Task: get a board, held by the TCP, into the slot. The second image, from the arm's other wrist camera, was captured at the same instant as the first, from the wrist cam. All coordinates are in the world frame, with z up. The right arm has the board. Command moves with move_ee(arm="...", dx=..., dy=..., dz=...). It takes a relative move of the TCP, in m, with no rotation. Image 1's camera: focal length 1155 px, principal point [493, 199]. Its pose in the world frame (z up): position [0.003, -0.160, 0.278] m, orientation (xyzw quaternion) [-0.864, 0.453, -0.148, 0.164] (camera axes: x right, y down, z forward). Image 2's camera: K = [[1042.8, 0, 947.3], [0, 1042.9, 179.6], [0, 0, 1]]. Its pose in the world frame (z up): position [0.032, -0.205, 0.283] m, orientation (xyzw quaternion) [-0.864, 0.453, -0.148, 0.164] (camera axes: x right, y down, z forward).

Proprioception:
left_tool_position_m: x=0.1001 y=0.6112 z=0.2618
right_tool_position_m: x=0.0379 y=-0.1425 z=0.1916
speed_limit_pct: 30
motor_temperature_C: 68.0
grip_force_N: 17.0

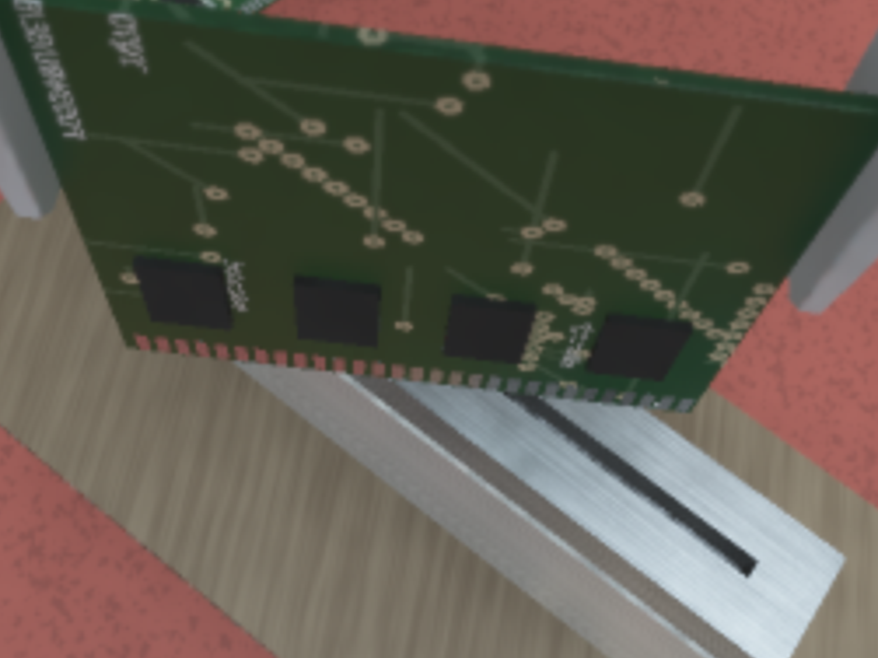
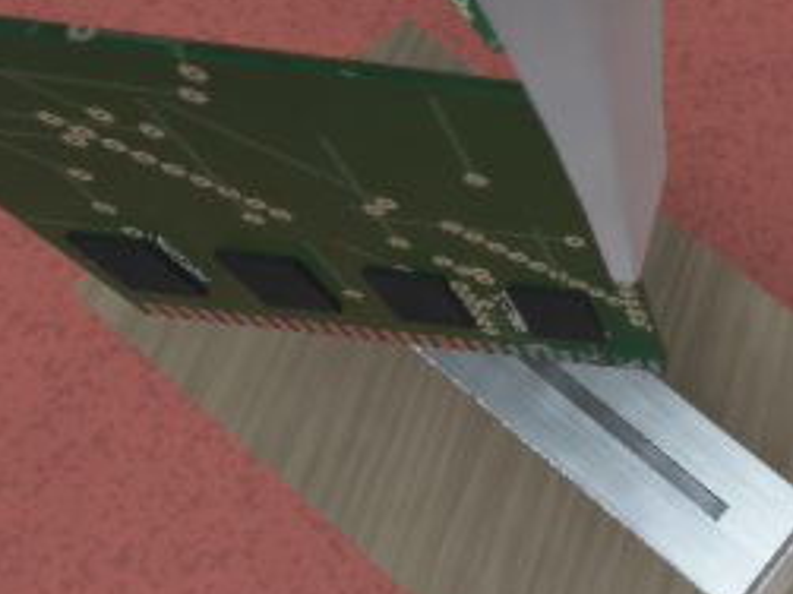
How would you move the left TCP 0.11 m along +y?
move_ee(arm="left", dx=0.0000, dy=0.1100, dz=0.0000)
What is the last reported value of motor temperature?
68.0 C
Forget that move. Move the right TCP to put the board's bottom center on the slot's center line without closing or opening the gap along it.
move_ee(arm="right", dx=0.0064, dy=-0.0110, dz=0.0000)
